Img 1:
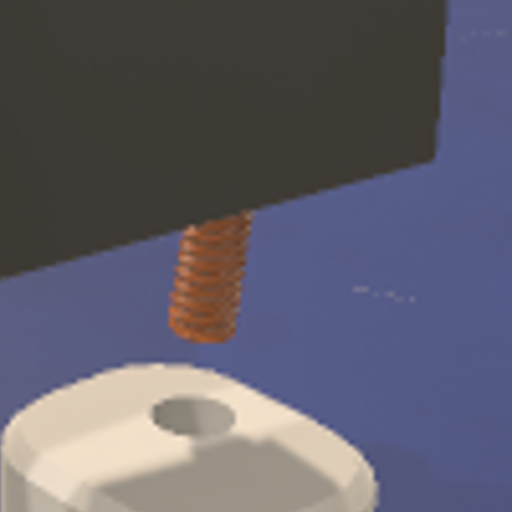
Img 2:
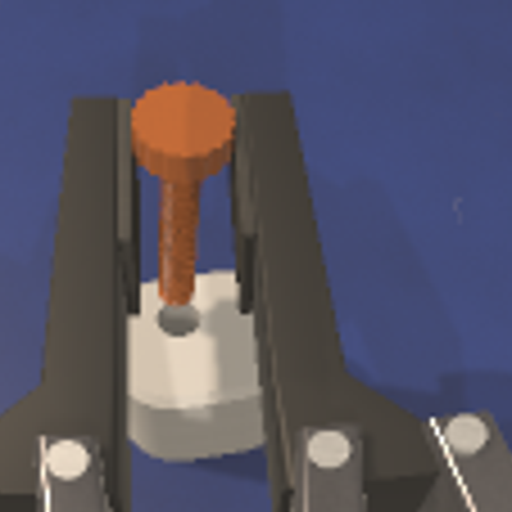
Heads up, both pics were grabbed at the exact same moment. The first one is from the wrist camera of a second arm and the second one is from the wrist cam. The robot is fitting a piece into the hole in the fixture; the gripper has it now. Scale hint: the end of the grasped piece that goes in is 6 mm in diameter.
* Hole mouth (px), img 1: [193, 416]
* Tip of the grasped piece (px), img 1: [201, 329]
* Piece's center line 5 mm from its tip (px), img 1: [209, 277]
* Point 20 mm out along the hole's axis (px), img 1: [203, 204]
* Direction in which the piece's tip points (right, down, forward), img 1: [-0.10, 0.94, 0.34]
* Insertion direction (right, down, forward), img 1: [-0.01, 0.94, 0.33]
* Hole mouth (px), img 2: [178, 318]
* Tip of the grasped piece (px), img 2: [176, 293]
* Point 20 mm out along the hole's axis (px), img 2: [174, 260]
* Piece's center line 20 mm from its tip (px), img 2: [179, 222]
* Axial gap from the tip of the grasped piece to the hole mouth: 8.1 mm
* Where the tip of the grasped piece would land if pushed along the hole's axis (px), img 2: [177, 315]
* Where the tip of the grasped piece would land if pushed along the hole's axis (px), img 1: [197, 414]
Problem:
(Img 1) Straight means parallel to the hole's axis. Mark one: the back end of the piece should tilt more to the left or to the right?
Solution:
left
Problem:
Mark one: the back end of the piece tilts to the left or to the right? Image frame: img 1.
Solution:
right
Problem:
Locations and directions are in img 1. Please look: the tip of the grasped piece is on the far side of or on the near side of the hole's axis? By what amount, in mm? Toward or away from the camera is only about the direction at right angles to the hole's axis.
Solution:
Far side, 0.4 mm
